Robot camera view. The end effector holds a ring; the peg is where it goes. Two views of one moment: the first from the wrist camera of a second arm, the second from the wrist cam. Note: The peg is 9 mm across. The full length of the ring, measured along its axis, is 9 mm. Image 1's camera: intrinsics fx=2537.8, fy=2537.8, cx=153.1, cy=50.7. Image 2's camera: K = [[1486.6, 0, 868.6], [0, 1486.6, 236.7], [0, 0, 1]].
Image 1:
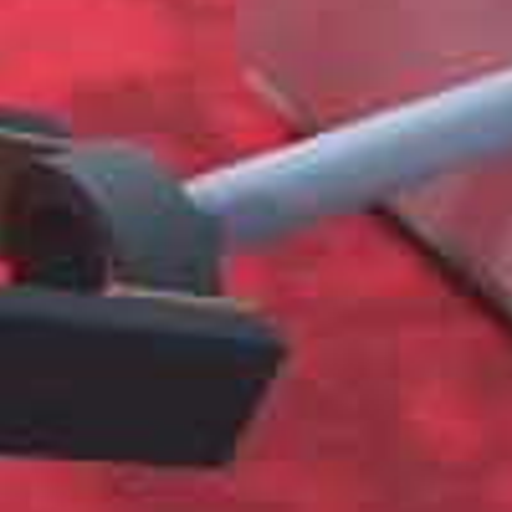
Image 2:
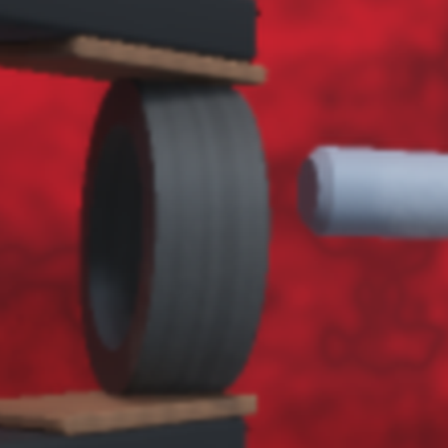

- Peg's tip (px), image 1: [190, 224]
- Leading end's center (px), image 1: [152, 271]
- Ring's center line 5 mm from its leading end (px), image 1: [111, 285]
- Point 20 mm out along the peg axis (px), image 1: [30, 281]
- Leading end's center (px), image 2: [221, 239]
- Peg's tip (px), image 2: [307, 190]
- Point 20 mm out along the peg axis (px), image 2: [85, 181]
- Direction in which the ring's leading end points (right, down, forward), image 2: [0.77, 0.03, 0.63]
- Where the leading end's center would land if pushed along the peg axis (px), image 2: [307, 241]
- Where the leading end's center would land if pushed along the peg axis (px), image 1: [216, 248]
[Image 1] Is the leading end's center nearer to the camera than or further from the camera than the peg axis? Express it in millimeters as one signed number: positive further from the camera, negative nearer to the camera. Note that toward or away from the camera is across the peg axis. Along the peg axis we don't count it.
-3.9
